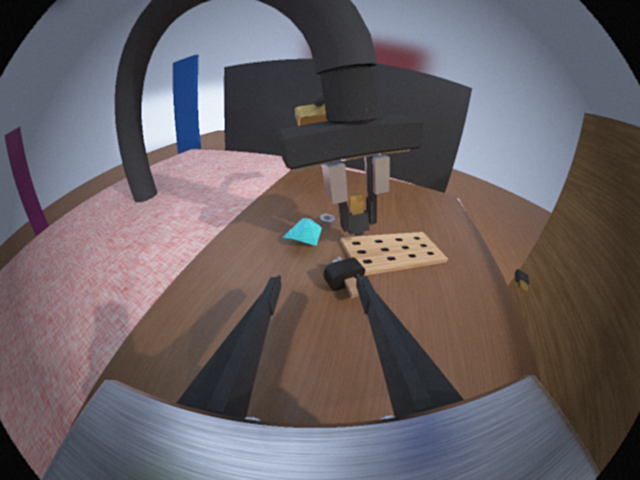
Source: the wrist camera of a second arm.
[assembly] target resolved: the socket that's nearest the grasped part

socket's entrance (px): (356, 243)
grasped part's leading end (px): (359, 234)
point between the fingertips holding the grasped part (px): (358, 225)
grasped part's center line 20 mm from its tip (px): (357, 219)
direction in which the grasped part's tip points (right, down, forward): [0.17, 0.83, 0.54]
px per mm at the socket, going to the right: 0.8
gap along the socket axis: 11.4 mm
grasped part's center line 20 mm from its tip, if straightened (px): (362, 220)
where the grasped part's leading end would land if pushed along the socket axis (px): (357, 242)
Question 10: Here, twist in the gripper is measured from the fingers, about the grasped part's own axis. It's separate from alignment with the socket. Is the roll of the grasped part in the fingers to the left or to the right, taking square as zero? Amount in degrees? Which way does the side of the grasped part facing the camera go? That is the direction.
Can't tell exactly from this view: probably between 16° left and 28° right. A closer look or another angle would help.
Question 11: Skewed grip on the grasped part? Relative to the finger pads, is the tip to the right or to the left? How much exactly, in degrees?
0°
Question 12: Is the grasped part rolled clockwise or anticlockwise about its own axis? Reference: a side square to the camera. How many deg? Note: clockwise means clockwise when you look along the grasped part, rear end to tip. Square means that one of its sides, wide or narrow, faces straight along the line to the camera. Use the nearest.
Unclear from this view: probably between 13° clockwise and 32° anticlockwise. I'd look again from closer, or from another side.
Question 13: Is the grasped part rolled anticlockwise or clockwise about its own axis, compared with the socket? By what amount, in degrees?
Hard to tell from this view: probably between 29° clockwise and 15° anticlockwise. A closer look or another angle would help.
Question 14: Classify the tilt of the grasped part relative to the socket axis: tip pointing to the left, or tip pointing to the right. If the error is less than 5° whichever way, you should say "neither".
right
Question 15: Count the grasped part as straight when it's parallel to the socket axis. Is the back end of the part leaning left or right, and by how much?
Left, 15°
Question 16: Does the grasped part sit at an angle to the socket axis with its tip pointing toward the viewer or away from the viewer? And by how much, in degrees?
1° toward
